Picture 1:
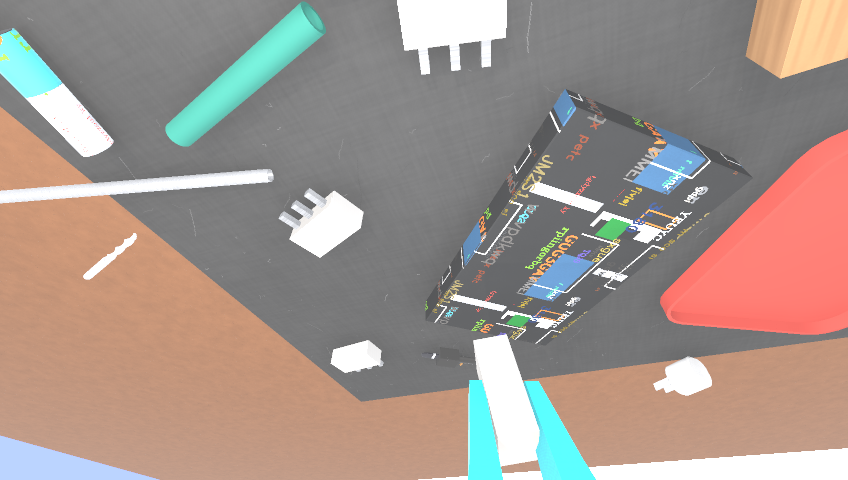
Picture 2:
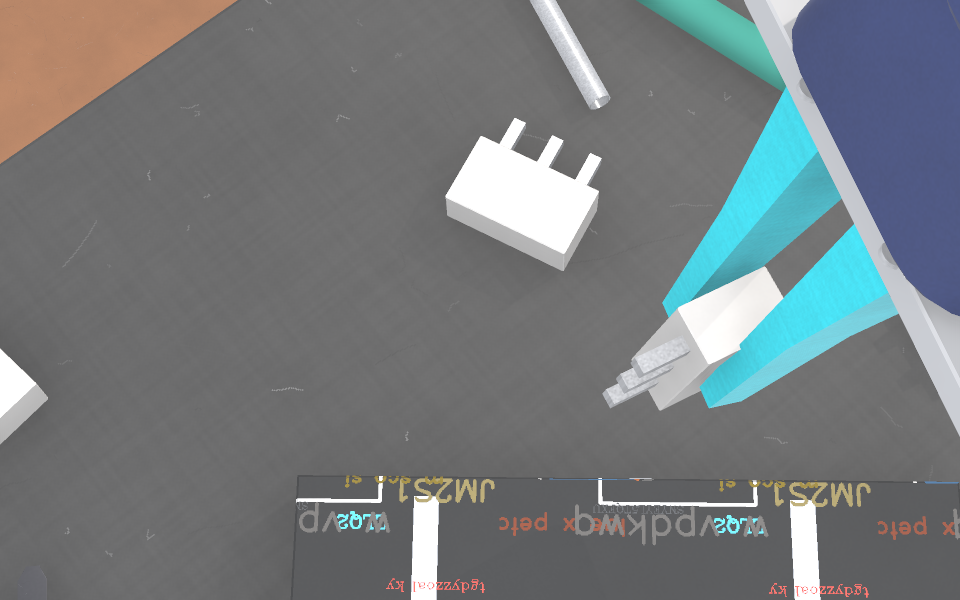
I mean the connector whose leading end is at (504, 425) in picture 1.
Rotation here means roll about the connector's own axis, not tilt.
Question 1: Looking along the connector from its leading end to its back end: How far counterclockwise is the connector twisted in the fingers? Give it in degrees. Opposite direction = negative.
-7
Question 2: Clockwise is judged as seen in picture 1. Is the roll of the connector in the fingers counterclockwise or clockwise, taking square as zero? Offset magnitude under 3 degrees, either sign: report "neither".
counterclockwise
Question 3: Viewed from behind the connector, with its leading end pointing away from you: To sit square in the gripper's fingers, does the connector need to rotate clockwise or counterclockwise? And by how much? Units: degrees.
7 degrees clockwise
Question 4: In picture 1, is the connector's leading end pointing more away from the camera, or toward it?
away
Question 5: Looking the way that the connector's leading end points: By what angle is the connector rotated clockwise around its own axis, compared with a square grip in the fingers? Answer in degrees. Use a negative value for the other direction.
-7
